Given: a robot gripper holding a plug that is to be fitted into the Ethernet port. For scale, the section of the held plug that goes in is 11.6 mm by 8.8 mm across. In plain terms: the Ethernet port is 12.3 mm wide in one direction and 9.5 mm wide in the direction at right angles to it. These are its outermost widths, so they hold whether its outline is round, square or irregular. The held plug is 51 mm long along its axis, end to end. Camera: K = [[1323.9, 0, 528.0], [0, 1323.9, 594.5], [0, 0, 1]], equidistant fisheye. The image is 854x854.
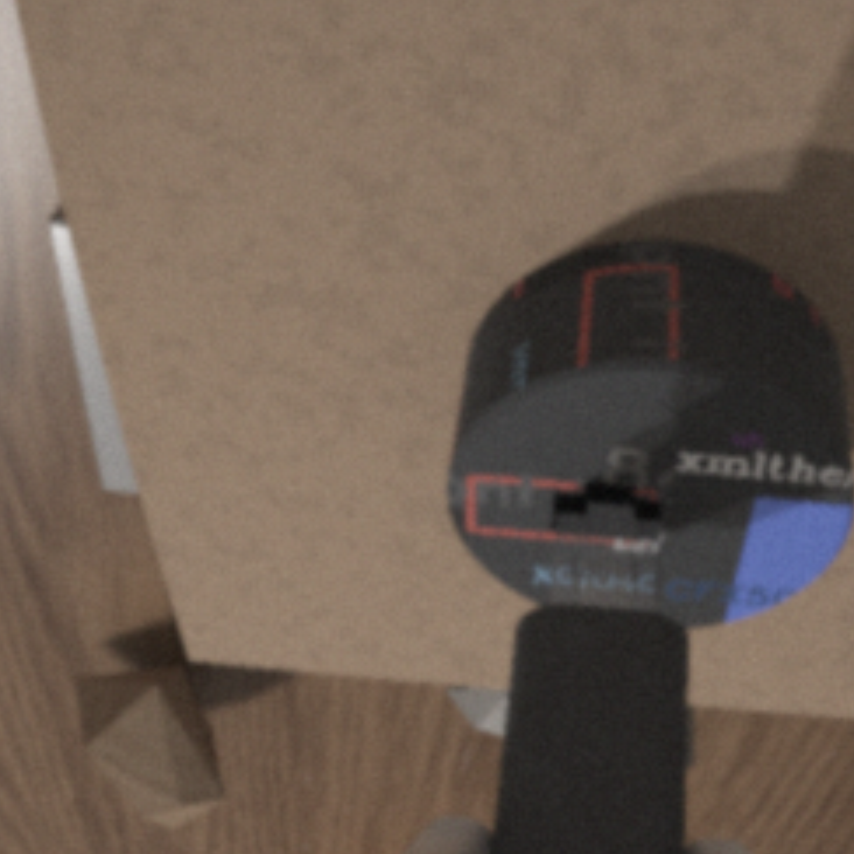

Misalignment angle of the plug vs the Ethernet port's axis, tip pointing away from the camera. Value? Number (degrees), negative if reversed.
0.0
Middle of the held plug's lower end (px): (607,535)
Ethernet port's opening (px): (607,517)
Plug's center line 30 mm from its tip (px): (592,770)
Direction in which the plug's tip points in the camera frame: [0.08, -0.80, 0.60]
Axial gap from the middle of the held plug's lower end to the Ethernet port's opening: 2.7 mm
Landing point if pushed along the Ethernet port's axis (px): (608,517)
